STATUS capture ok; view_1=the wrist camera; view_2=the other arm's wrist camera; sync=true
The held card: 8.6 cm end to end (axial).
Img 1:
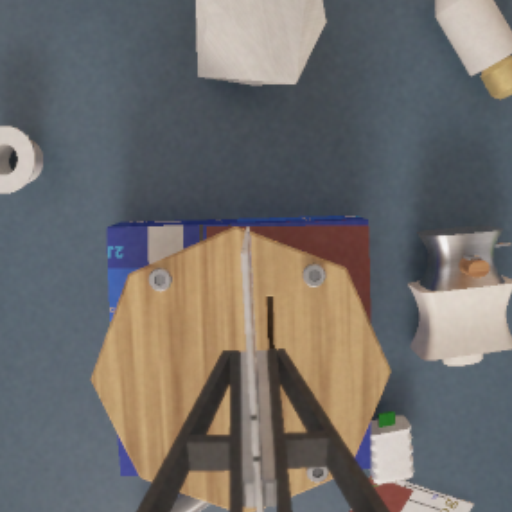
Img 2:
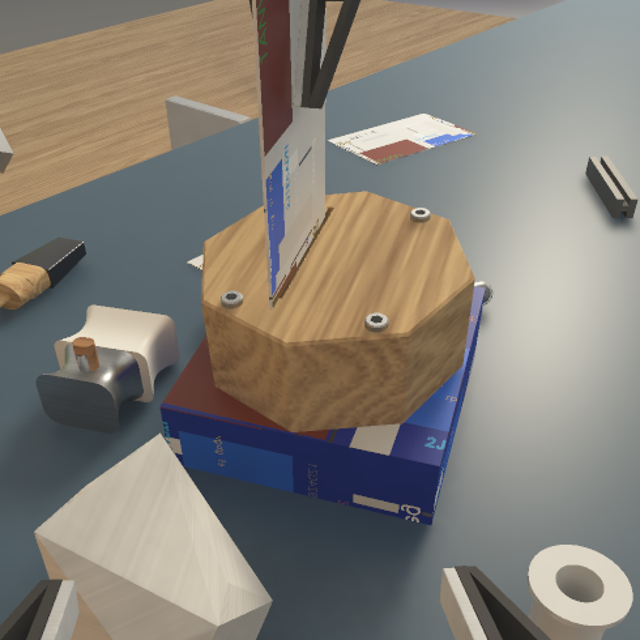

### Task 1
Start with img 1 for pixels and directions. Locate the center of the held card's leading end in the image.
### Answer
(253, 324)

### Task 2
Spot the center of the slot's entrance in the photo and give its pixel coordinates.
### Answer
(272, 387)

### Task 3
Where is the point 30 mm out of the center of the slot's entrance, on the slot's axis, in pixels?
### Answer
(277, 417)

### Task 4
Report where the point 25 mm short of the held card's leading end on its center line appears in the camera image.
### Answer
(253, 344)

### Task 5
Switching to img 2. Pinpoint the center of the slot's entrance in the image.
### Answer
(306, 249)

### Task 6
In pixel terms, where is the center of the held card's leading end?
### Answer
(299, 259)

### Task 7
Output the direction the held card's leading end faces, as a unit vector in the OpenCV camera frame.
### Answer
[0.06, 0.75, 0.66]

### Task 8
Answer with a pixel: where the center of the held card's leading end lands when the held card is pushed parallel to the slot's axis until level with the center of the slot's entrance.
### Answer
(301, 287)

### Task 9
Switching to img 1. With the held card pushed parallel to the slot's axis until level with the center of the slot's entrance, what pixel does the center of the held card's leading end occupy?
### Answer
(253, 318)

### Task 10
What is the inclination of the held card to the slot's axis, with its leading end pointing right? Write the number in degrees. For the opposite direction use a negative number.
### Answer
1

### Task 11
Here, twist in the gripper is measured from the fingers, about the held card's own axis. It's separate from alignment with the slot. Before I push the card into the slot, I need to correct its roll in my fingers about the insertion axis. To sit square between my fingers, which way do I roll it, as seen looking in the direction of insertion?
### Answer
Clockwise

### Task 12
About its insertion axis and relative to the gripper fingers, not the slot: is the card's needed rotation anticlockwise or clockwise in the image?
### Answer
clockwise

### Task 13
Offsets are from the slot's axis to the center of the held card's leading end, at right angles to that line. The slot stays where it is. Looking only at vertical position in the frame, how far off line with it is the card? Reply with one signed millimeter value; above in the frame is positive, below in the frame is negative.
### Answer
+20.9 mm

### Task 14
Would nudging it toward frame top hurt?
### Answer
Yes

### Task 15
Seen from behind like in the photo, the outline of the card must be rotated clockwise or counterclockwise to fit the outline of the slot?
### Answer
clockwise

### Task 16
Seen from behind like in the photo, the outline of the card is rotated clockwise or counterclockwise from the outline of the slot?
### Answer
counterclockwise

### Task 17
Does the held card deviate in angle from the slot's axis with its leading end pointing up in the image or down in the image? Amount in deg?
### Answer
2° up

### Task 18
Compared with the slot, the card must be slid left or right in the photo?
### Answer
Right

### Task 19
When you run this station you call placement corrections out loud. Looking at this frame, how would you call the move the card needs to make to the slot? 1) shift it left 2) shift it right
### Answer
2

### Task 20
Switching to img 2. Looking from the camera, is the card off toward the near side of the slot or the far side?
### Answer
Near side
